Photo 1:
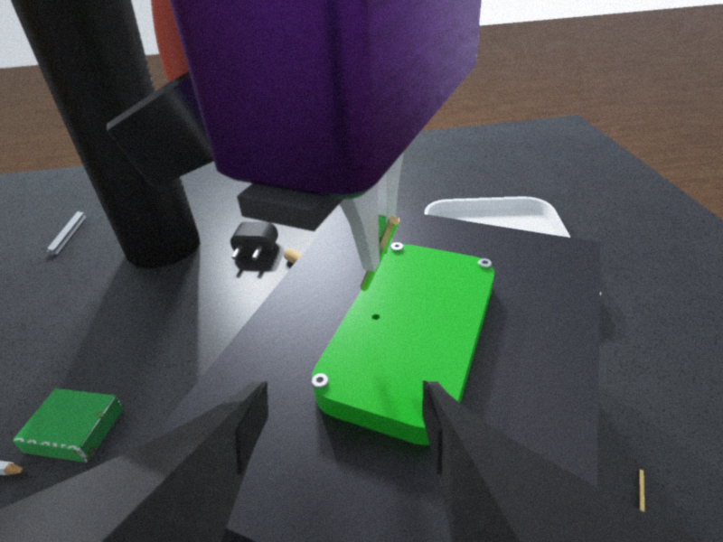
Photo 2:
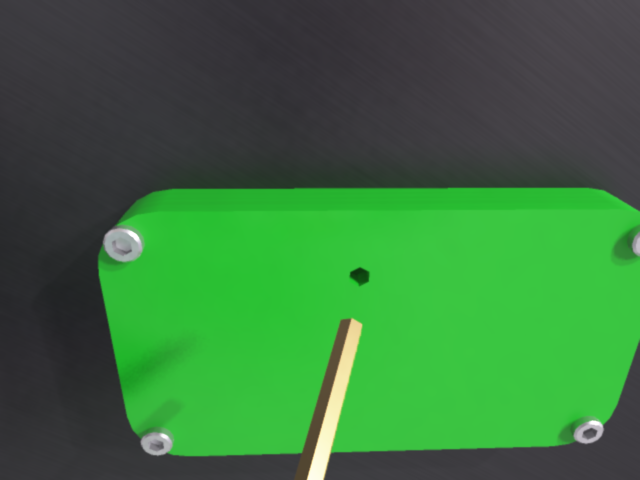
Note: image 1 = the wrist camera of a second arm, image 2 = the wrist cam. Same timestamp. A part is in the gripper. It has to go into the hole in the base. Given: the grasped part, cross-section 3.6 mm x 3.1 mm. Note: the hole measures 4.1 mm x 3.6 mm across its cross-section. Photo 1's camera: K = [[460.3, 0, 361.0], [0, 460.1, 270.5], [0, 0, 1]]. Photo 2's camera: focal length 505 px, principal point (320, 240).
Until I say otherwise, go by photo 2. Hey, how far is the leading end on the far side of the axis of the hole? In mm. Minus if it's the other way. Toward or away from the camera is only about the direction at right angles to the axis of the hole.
-3.8

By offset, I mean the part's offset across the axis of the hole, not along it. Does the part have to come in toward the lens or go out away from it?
out

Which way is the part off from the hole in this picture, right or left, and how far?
Left, 2.8 mm

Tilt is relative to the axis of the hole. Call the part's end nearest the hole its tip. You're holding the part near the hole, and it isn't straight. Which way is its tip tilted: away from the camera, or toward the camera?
toward

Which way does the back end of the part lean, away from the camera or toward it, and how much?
Away from the camera, 18 degrees.
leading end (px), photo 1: (364, 287)
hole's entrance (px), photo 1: (375, 316)
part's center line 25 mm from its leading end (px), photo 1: (376, 260)
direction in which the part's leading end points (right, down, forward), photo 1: [-0.17, 0.44, 0.88]
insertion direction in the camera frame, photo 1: [0.06, 0.78, 0.63]
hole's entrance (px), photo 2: (359, 276)
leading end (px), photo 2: (351, 324)
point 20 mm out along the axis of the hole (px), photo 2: (375, 344)
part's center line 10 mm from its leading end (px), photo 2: (334, 386)
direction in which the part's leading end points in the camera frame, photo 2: [0.26, -0.71, 0.65]
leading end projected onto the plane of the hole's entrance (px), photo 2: (340, 262)
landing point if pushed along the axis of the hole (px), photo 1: (366, 320)

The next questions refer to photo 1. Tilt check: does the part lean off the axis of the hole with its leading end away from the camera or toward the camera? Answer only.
away

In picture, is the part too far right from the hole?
No

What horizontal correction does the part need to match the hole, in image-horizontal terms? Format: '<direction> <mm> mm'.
right 4.2 mm
